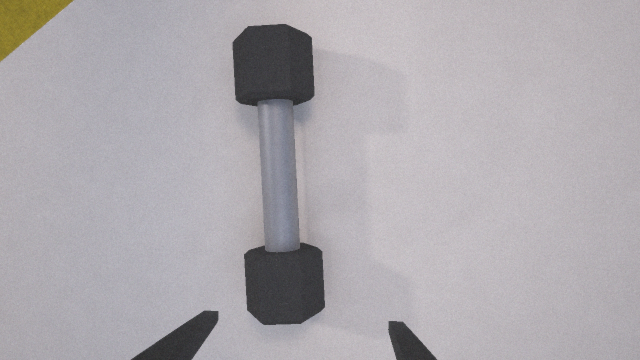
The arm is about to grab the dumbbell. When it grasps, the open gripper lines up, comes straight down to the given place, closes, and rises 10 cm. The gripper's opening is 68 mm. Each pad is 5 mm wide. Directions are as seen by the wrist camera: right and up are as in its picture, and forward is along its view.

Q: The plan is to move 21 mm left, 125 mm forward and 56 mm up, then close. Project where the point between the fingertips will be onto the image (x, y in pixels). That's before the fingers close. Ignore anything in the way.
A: (280, 180)

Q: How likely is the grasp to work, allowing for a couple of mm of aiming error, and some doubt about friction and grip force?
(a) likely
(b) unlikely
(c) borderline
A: a

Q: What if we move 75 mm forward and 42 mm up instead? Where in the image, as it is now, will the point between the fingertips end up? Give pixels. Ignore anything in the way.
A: (308, 203)

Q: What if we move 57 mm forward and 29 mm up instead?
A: (307, 231)

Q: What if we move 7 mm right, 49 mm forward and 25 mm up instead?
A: (321, 239)

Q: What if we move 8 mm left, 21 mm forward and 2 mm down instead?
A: (286, 309)

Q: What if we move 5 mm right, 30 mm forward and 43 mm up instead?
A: (315, 207)

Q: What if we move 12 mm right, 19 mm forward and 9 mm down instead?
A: (330, 325)

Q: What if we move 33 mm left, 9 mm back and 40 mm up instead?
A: (215, 223)

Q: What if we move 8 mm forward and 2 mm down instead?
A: (303, 318)
